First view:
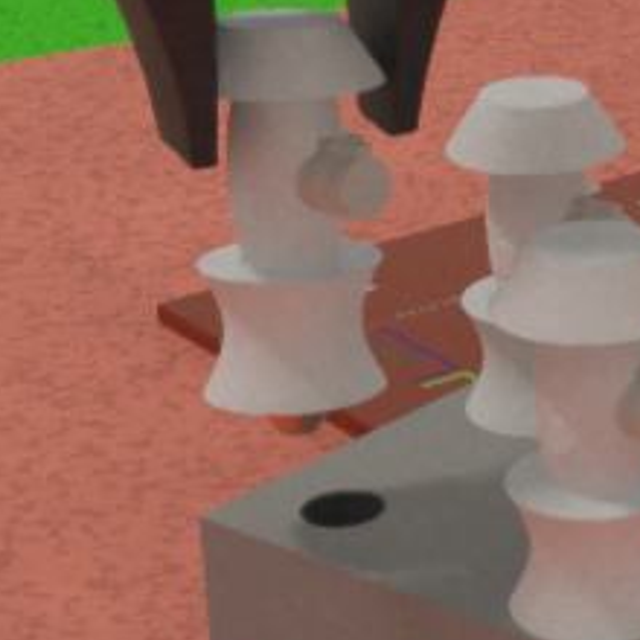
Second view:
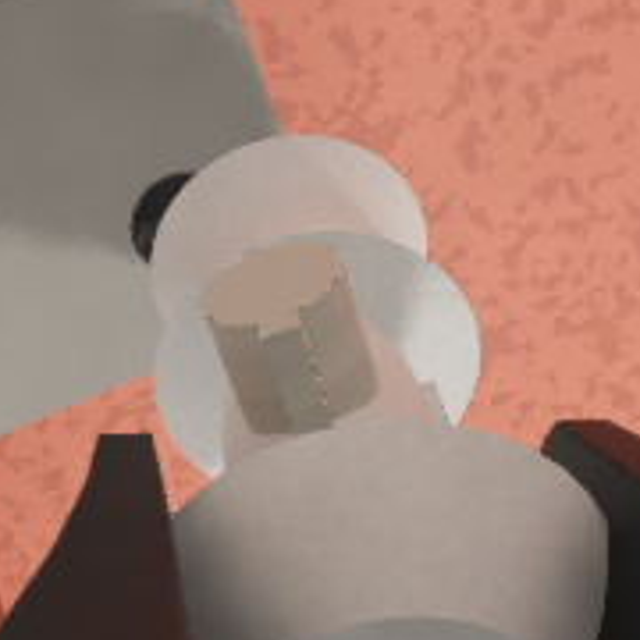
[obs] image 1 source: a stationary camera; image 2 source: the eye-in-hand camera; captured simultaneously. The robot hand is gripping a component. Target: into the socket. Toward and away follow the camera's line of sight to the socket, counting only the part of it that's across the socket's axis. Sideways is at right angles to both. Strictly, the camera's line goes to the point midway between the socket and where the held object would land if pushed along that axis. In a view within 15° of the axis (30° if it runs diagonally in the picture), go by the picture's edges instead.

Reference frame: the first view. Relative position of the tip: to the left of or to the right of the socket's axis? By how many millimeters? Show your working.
Tip at (297, 429), socket at (343, 508)
Gap along the axis ≈ 18.8 mm
Pushed straight in, it lands at (304, 533)
Its miss has a component of 39.7 px to the left
Scale that way ≈ 6.26 px/mm
Offset = 39.7 / 6.26 = 6.3 mm
Final answer: Left, 6.3 mm
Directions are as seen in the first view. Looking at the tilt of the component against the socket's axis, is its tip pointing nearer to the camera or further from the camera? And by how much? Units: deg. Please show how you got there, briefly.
Tip at (297, 429)
50 mm back along its center line: (284, 129)
If it were straight, that would be at (277, 138)
The difference has a component of 10.7 px further from the camera
At about 1.99 px/mm, that's 10.7 / 1.99 = 5.4 mm
Its back end leans asin(5.4 / 50) = 6° that way, so its tip points nearer to the camera
Final answer: Nearer, 6°
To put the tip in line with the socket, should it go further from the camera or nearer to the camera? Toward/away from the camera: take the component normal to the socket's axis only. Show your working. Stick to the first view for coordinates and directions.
The first view: tip at (297, 429), socket at (343, 508)
The second view: tip at (279, 236), socket at (185, 225)
Let g be the gap along the axis, d the offset away from the first view's camera, and s the offset to the right in the first view
s ≈ -6.3 mm
In the first view it looks 13.4 mm out along the axis: 0.9 g + 0.45 d = 13.4
In the second view it looks 4.1 mm out along the axis: 0.35 g + 0.77 d - 0.54 s = 4.1
Solving: g = 18.7 mm, d = -7.6 mm
Final answer: Further
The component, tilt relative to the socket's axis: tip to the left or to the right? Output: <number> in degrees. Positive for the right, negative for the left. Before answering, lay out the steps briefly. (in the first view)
Tip at (297, 429)
50 mm back along its center line: (284, 129)
If it were straight, that would be at (277, 138)
The difference has a component of 7.3 px to the right
At about 6.63 px/mm, that's 7.3 / 6.63 = 1.1 mm
Its back end leans asin(1.1 / 50) = 1° that way, so its tip points to the left
Final answer: -1
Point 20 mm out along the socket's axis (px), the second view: (202, 286)
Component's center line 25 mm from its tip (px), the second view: (308, 355)
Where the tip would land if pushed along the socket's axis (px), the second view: (254, 183)
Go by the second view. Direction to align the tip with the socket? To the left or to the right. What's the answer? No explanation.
Left
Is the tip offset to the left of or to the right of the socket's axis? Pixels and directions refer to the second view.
Right
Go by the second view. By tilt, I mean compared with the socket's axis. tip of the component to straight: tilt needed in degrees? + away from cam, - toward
+4°
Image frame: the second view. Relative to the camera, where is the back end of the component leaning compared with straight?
Away from the camera
